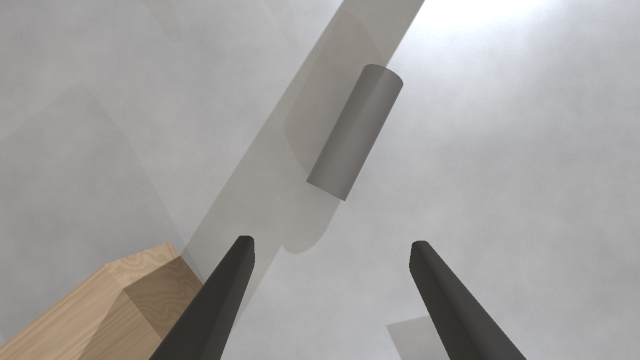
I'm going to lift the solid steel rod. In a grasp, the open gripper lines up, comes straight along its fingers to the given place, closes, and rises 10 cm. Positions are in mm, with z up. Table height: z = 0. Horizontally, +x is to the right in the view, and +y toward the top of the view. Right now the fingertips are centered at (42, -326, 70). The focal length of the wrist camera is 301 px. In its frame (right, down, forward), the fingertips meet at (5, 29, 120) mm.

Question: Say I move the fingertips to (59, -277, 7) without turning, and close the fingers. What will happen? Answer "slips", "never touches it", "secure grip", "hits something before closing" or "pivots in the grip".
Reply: secure grip

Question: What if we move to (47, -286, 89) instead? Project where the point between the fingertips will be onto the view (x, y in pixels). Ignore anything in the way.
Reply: (349, 148)

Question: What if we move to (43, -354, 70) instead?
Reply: (334, 324)

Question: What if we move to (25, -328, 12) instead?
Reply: (298, 236)

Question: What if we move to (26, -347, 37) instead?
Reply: (297, 280)

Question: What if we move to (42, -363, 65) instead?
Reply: (332, 342)

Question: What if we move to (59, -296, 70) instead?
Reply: (374, 177)

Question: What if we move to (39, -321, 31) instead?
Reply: (323, 228)

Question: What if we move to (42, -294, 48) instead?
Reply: (330, 174)
